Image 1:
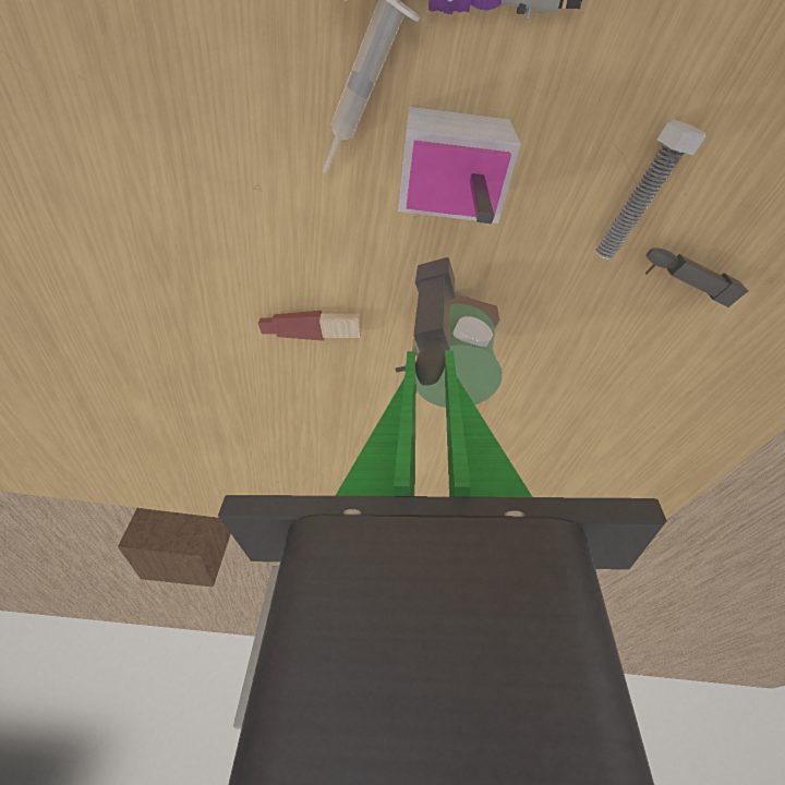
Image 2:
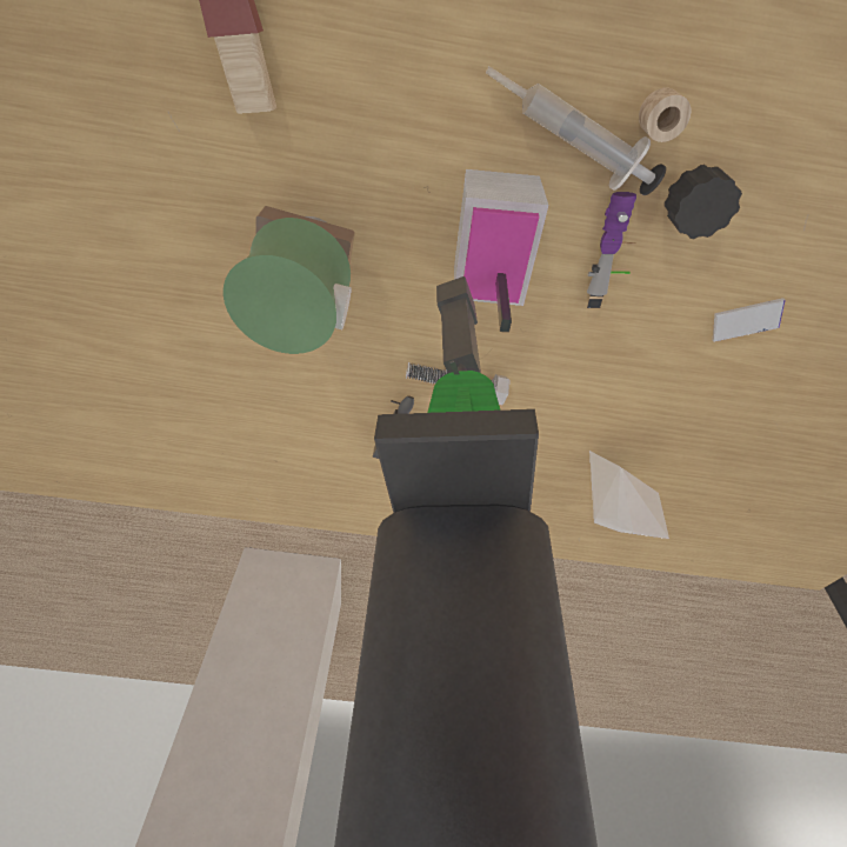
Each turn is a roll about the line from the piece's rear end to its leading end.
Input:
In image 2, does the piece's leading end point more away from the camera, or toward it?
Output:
away
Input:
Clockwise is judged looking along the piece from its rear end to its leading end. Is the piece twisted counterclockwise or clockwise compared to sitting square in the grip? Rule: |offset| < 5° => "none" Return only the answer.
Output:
counterclockwise
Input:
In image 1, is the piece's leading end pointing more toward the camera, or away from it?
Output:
away
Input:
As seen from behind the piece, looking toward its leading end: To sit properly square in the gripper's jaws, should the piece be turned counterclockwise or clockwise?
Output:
clockwise
